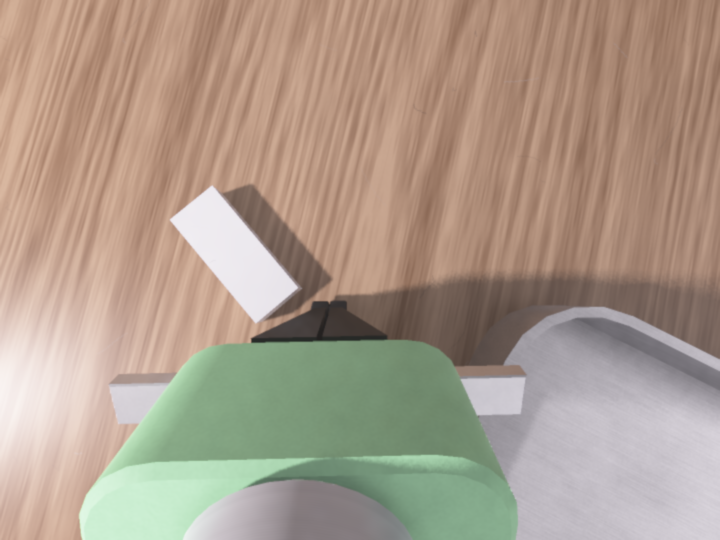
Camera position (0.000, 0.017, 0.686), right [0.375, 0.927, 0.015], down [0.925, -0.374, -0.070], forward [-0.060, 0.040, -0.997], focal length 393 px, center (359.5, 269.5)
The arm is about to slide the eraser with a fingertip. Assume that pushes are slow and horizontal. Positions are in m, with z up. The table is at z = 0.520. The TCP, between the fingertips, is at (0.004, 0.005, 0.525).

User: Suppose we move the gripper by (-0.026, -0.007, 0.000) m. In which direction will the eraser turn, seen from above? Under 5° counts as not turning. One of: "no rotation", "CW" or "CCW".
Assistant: CCW
